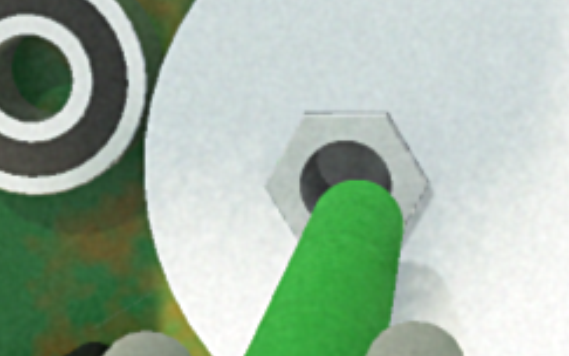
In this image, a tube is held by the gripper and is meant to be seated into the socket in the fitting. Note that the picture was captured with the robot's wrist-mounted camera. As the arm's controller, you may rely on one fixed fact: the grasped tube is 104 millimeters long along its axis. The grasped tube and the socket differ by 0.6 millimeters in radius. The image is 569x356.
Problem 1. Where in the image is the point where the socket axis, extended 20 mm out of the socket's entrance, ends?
(334, 213)
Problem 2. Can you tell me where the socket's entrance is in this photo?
(345, 186)
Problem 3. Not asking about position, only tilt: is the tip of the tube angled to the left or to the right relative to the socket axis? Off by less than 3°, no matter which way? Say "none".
none
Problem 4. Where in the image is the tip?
(357, 225)
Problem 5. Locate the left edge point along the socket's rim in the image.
(299, 185)
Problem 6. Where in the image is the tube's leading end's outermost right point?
(403, 226)
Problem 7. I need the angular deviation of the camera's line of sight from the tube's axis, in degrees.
12.8
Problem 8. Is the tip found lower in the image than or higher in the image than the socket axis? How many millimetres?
1.7 mm lower
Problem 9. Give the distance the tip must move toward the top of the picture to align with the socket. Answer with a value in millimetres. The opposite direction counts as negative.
+1.7
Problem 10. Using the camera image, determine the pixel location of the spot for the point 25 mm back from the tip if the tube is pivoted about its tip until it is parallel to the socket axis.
(343, 271)
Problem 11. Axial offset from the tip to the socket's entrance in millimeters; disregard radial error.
Can't tell exactly when looking along the axis: roughly 15 to 35 mm. A side view would help.
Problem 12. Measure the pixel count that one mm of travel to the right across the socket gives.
6.8
